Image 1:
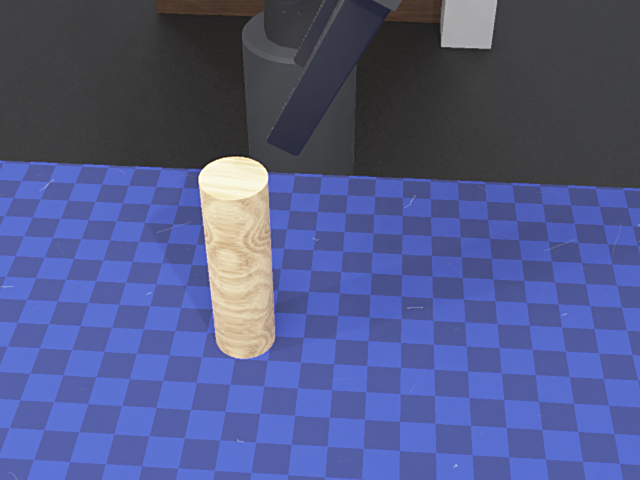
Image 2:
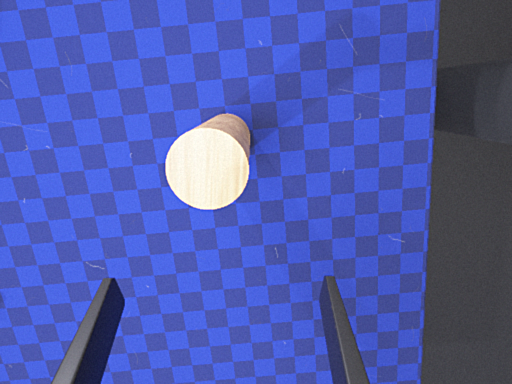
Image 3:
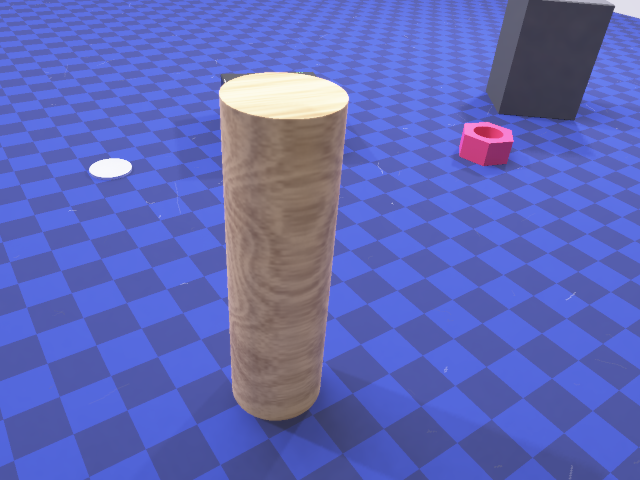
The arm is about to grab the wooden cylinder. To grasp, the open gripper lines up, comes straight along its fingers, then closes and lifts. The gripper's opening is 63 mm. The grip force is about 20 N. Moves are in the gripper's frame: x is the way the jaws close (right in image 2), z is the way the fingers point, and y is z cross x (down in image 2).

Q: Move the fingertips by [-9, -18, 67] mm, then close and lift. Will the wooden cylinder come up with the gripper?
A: Yes.
